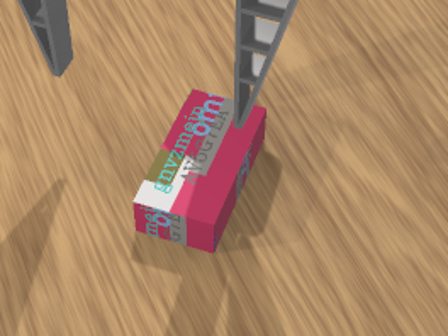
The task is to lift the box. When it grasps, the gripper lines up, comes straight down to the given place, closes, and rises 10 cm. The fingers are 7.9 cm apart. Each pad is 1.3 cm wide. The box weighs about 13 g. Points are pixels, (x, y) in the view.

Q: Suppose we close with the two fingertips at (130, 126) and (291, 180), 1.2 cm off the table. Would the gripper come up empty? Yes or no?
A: No
